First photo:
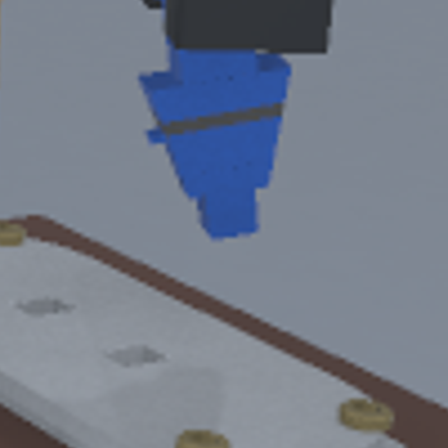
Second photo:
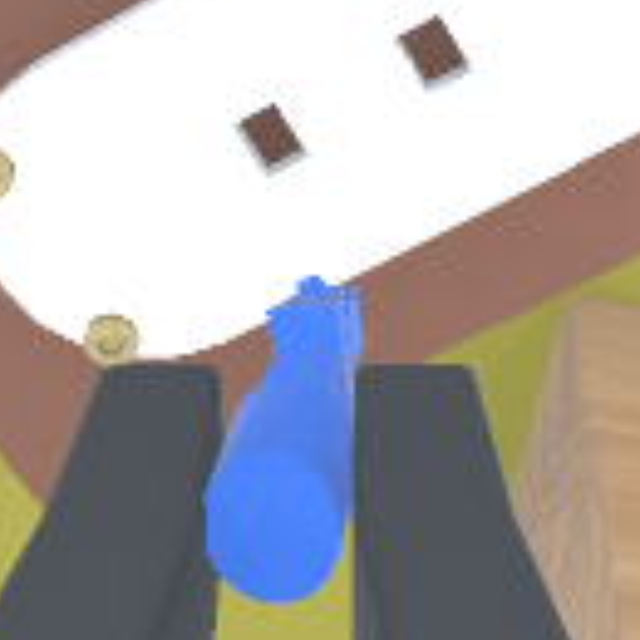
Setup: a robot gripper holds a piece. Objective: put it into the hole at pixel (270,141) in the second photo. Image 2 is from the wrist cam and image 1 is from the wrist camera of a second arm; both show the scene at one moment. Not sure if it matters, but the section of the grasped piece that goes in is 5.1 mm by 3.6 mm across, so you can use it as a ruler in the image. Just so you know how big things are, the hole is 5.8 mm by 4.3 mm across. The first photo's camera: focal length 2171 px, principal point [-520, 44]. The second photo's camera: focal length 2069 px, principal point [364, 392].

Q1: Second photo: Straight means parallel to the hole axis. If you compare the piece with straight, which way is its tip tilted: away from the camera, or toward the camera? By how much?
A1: Away from the camera, 10 degrees
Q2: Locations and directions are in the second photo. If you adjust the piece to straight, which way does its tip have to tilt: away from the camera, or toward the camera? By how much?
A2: Toward the camera, 10 degrees
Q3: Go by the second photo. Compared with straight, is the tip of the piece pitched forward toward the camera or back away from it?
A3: The tip is pitched back away from the camera.
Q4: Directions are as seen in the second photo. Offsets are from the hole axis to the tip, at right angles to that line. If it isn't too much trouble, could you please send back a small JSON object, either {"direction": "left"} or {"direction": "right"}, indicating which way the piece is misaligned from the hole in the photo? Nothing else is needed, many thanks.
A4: {"direction": "right"}
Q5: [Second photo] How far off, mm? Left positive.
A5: -6 mm
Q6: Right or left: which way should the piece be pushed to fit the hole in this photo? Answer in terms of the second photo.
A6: It should be pushed to the left.
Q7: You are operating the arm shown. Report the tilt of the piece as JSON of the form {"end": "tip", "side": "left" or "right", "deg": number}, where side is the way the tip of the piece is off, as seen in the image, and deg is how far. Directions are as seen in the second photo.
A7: {"end": "tip", "side": "right", "deg": 6}
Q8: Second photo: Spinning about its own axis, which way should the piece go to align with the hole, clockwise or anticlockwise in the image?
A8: It should go anticlockwise.
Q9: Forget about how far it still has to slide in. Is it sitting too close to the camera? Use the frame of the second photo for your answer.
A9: No
